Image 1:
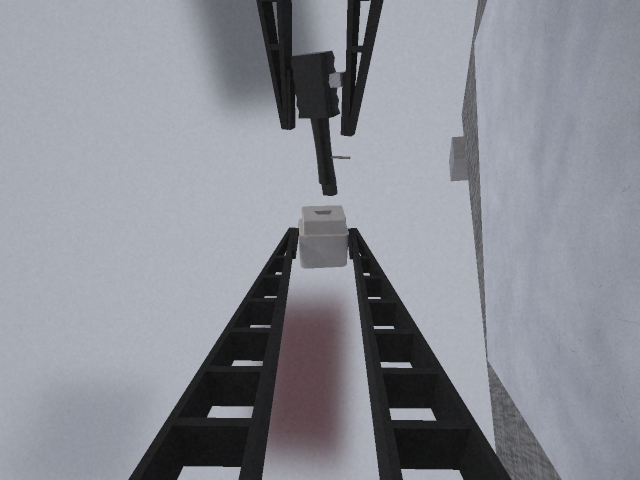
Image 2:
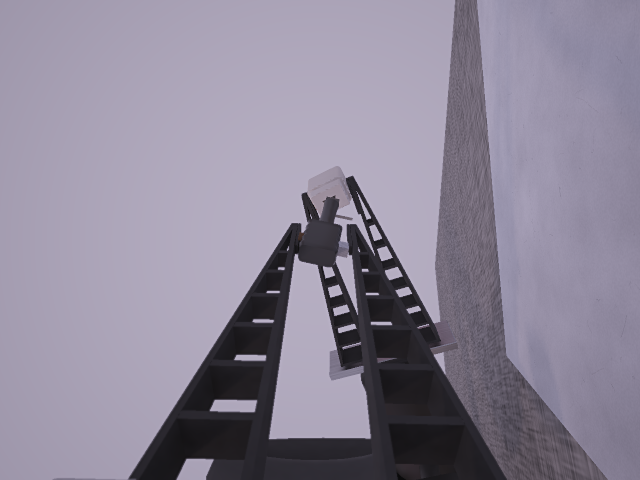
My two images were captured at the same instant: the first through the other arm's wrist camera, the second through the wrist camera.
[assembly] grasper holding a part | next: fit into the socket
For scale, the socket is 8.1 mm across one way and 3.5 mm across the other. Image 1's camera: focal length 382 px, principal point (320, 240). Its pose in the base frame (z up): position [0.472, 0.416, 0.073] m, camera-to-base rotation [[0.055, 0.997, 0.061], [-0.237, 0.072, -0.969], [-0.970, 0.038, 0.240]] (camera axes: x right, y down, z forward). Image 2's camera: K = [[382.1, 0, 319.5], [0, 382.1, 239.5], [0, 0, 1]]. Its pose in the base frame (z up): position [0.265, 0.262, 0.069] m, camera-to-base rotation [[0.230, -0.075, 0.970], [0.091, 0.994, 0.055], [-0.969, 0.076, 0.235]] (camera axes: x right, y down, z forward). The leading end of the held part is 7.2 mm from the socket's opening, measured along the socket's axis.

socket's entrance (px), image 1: (323, 212)

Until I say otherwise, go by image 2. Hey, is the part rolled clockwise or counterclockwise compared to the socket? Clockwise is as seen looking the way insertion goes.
clockwise

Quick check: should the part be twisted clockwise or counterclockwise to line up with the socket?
counterclockwise

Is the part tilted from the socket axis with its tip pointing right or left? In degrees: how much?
9 deg right
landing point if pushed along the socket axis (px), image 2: (332, 194)
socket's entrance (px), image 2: (330, 200)

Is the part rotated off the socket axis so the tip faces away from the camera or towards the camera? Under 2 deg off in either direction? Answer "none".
none

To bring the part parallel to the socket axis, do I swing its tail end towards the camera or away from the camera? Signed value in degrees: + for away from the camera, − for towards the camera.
1
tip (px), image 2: (332, 200)
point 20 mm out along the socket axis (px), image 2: (331, 217)
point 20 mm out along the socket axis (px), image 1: (324, 169)
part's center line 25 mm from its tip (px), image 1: (321, 137)
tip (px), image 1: (329, 194)

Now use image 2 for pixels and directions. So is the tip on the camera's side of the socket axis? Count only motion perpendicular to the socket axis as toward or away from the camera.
yes

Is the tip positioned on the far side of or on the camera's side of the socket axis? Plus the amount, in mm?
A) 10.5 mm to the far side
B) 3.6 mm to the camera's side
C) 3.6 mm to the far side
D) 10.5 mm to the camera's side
B
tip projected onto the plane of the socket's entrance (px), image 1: (328, 209)
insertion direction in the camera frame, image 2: [-0.01, -0.50, 0.86]
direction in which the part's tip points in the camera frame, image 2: [0.15, -0.49, 0.86]

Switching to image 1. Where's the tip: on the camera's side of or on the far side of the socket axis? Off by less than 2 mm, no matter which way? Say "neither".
far side

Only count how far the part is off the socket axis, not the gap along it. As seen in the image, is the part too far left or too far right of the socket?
Too far right

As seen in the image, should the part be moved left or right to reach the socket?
Left
